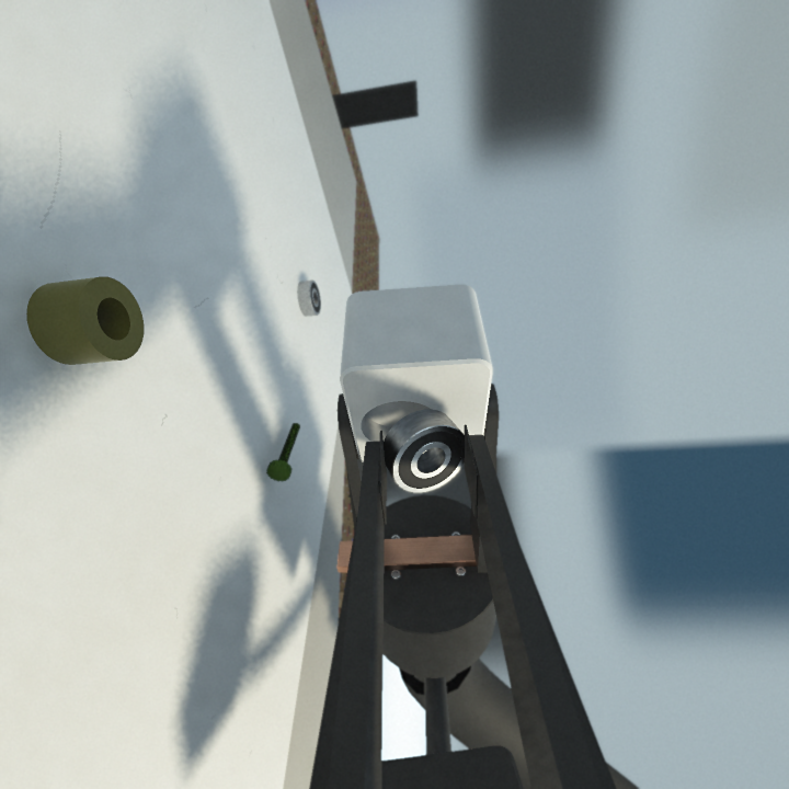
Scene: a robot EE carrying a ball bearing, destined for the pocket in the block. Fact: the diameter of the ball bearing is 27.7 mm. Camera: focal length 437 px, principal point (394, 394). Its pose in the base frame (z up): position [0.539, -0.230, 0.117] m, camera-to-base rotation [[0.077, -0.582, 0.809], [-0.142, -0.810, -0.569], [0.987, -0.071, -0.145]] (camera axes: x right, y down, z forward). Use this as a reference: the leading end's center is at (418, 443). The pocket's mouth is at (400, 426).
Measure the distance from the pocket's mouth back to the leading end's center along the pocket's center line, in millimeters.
7.0 mm

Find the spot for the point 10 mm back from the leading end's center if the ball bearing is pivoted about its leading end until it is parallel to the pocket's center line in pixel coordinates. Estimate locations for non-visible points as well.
(420, 468)

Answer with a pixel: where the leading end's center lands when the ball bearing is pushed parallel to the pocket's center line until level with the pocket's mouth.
(417, 427)

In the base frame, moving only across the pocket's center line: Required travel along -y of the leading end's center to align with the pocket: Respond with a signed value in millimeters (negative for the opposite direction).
-1.2

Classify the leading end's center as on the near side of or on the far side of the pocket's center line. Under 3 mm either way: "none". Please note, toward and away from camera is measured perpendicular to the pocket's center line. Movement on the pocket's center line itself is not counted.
none

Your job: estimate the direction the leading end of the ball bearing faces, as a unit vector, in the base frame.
[0.90, -0.01, -0.44]

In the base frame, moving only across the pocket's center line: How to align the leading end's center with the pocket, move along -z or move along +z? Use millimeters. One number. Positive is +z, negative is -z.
-6.0

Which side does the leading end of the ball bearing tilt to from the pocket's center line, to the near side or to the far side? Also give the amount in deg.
far side, 17 deg

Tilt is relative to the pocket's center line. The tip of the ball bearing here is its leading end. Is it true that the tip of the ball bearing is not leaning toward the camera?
Yes

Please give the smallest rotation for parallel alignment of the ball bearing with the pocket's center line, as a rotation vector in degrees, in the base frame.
[7, -22, 14]

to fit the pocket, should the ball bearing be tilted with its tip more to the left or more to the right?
right

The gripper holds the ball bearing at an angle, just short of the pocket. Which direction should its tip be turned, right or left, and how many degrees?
Right, 21 degrees
